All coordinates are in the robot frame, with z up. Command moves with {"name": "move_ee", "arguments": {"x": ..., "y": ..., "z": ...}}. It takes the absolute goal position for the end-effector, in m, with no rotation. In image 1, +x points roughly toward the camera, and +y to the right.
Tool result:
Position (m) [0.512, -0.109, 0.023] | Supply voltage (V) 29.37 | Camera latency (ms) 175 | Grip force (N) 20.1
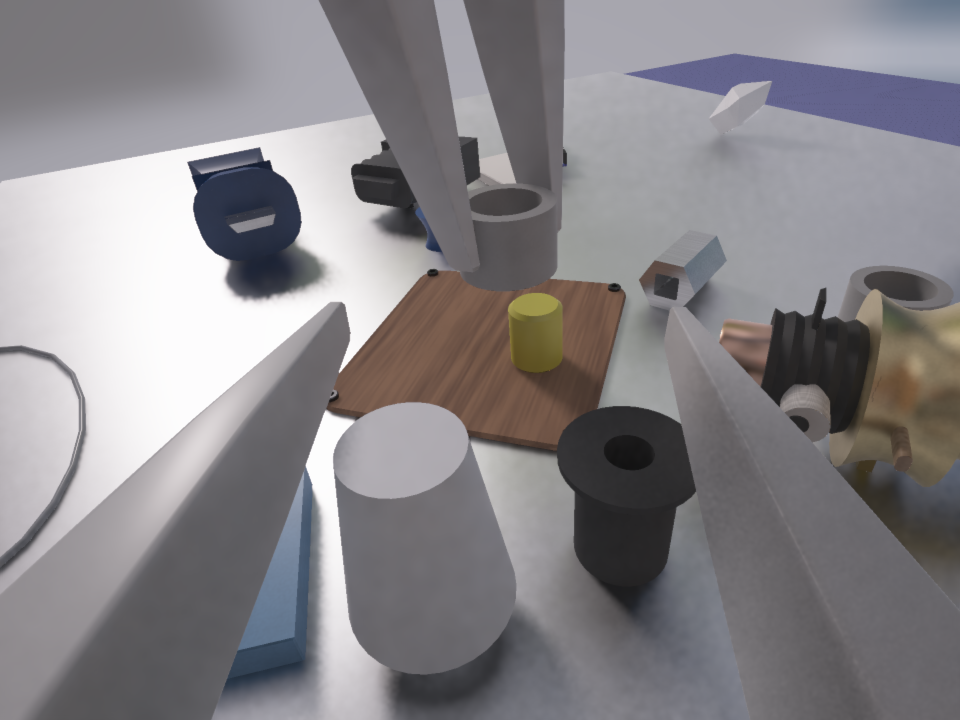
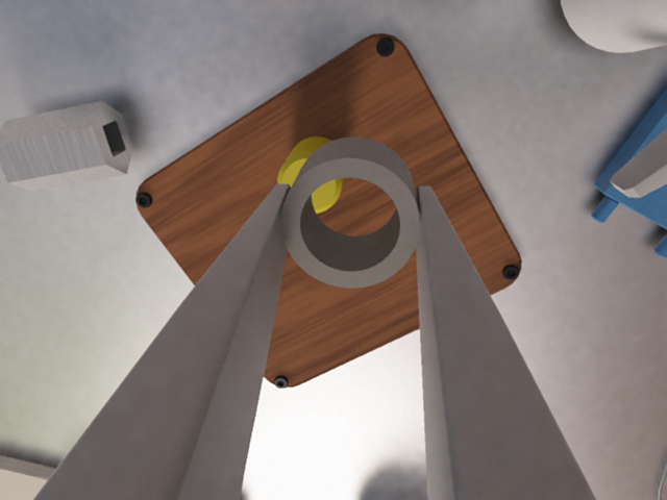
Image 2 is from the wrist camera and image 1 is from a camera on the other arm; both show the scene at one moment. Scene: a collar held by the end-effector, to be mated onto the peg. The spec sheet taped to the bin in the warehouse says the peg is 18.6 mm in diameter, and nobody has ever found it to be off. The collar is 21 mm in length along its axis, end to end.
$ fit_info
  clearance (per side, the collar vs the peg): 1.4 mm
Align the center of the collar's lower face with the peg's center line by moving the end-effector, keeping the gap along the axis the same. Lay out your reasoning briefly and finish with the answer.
Now at [0.512, -0.109, 0.023]
Move by [-0.012, 0.009, 0.000]
x: 0.512 - 0.012 = 0.500
y: -0.109 + 0.009 = -0.100
z: 0.023 + 0.000 = 0.023
=> {"name": "move_ee", "arguments": {"x": 0.500, "y": -0.100, "z": 0.023}}

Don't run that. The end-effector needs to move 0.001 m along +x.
{"name": "move_ee", "arguments": {"x": 0.513, "y": -0.109, "z": 0.023}}

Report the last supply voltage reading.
29.37 V
